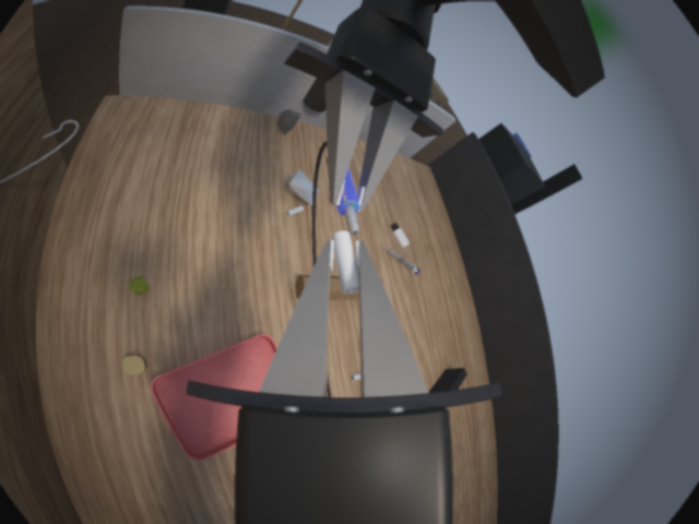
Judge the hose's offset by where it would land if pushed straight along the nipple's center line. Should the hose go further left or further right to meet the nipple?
right
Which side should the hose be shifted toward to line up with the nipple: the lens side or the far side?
the far side
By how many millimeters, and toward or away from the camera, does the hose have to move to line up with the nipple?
4.8 mm away from the camera.
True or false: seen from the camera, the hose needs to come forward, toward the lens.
False
